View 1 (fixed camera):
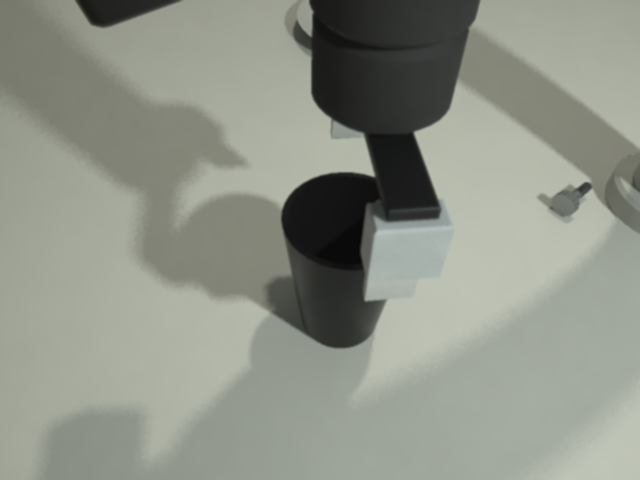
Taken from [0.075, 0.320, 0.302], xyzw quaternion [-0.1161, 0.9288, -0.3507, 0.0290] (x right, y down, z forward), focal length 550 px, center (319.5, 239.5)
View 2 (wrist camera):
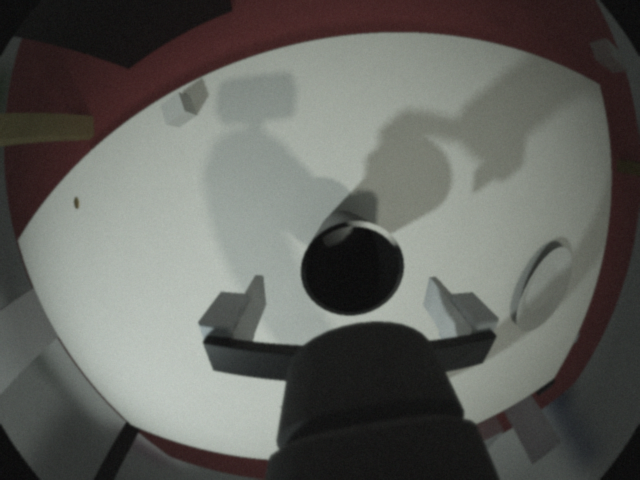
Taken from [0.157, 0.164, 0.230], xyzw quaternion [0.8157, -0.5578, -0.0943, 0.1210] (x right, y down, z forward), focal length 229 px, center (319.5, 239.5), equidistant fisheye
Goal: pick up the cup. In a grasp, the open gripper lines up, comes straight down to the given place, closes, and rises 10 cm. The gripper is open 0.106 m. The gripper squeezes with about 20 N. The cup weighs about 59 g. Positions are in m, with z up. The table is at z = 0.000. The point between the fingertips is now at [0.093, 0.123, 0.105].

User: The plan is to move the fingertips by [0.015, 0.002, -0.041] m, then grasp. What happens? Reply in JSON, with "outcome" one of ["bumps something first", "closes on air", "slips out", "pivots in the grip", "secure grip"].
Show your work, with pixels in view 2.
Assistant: Open fingertips: [279, 246] and [412, 249]
Their height above the table: 0.064 m
Way in: clear.
The fingers overlap it by 0.029 m from their tips.
Width at the pads: 0.069 m
Once gripped, the pads press on it head-on.
Weight: about 59 g
Center of mass: [347, 248], 0.008 m horizontally from the middle of where it's gripped
The pads can hold that.
Answer: {"outcome": "secure grip"}
